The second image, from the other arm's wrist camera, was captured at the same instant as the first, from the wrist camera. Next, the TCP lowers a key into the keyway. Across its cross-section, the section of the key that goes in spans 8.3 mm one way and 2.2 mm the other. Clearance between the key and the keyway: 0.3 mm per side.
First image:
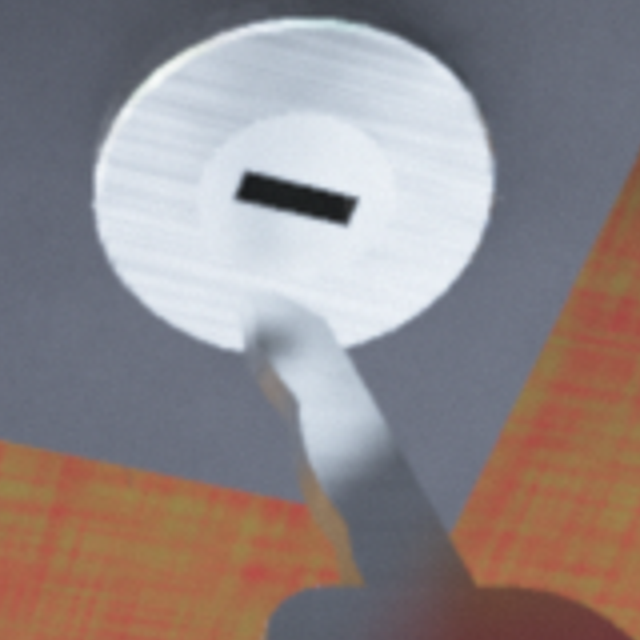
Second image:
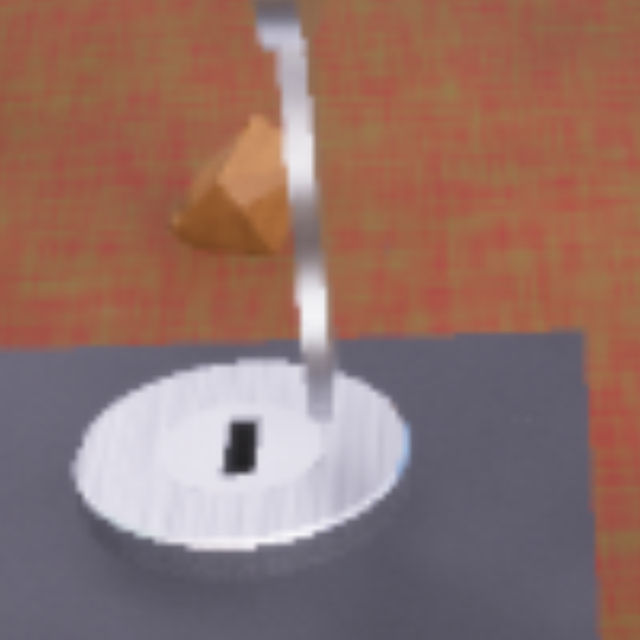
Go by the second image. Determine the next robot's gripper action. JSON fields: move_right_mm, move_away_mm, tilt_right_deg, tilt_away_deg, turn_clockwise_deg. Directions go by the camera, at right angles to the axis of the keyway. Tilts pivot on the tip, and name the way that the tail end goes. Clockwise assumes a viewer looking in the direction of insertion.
{"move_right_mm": -7.3, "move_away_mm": 1.7, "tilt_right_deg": -1, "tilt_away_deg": -15, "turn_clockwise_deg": 0}
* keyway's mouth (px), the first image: (296, 198)
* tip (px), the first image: (256, 301)
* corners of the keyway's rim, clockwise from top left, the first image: (244, 168), (361, 196), (348, 227), (231, 199)
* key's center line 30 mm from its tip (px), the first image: (411, 591)
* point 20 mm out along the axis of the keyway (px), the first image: (323, 367)
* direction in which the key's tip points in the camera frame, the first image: [-0.31, -0.59, 0.74]
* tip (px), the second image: (323, 417)
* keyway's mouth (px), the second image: (241, 447)
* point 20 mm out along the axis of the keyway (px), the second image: (218, 236)
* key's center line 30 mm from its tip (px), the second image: (296, 51)
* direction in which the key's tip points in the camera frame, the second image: [0.06, 0.89, 0.45]
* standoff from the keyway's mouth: 3 mm
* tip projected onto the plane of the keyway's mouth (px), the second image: (326, 449)
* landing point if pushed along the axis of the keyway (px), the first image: (253, 276)

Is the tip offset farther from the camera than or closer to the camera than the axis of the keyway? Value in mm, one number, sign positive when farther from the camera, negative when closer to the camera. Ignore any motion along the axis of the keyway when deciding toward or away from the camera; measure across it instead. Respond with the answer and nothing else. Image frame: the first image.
+6

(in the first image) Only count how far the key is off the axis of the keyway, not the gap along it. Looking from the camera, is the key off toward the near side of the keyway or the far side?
Far side
